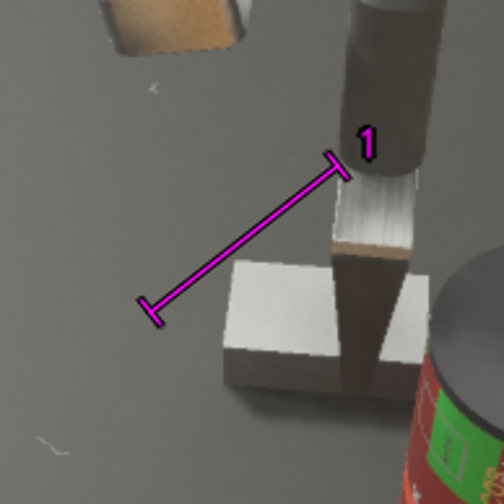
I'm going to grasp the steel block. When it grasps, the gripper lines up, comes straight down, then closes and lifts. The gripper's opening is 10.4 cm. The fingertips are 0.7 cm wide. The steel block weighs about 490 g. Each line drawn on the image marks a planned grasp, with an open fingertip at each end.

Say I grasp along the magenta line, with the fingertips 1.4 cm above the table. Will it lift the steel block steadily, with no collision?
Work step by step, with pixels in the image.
Open fingertips: (150, 312) and (337, 166)
Way in: clear.
Between the pads: nothing. They close 0.6 cm to the side of it.
Answer: No.
